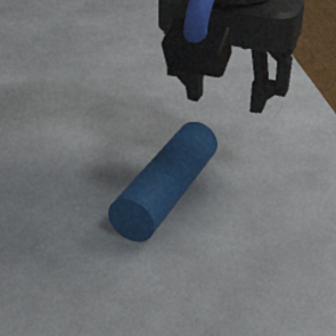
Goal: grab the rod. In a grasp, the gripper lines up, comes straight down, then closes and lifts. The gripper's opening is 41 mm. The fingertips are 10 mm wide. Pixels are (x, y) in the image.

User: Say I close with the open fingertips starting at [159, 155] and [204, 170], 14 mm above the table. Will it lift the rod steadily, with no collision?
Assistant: Yes.
